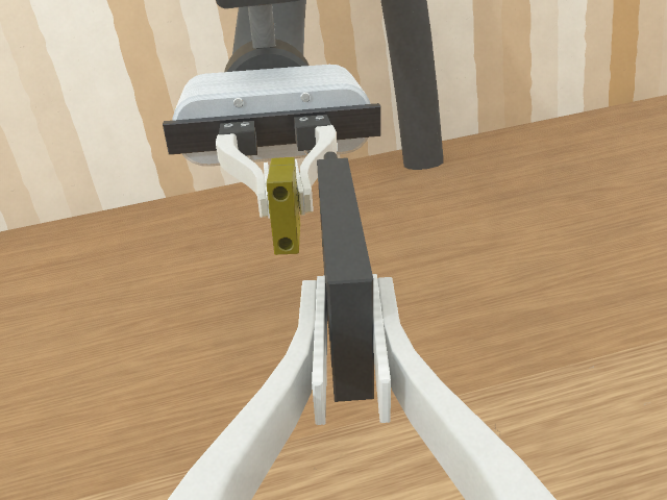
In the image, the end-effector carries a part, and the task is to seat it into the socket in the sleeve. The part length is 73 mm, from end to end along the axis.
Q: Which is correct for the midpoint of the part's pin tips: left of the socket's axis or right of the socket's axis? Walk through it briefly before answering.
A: Tip at x=331, y=188, socket at x=283, y=219
Gap along the axis ≈ 19.5 mm
Pushed straight in, it lands at x=330, y=164
Its miss has a component of 45.1 px right
Scale that way ≈ 2.89 px/mm
Offset = 45.1 / 2.89 = 15.6 mm
=> right
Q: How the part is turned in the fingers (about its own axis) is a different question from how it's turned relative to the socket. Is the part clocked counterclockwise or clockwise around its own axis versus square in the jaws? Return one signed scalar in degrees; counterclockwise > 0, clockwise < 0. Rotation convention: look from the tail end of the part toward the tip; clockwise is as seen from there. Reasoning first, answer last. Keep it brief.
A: Across its tip, its midline runs from x=325, y=188 to x=338, y=187
Square in the fingers, that would run from x=325, y=188 to x=338, y=187
So it's rolled about 0°
=> 0
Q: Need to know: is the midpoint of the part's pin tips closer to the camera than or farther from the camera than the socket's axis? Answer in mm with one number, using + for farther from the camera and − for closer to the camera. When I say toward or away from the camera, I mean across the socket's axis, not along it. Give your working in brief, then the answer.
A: Tip at x=331, y=188, socket at x=283, y=219
Gap along the axis ≈ 19.5 mm
Pushed straight in, it lands at x=330, y=164
Its miss has a component of 57.1 px closer to the camera
Scale that way ≈ 2.65 px/mm
Offset = 57.1 / 2.65 = 21.5 mm
=> -21.5
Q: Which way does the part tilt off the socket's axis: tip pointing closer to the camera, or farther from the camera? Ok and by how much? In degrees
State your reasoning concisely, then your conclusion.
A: Tip at x=331, y=188
50 mm back along its center line: x=343, y=280
If it were straight, that would be at x=337, y=276
The difference has a component of 3.3 px farther from the camera
At about 3.68 px/mm, that's 3.3 / 3.68 = 0.9 mm
Its tail end leans asin(0.9 / 50) = 1° that way, so its tip points closer to the camera
=> 1 degree closer
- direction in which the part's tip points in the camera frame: [-0.06, -0.52, 0.85]
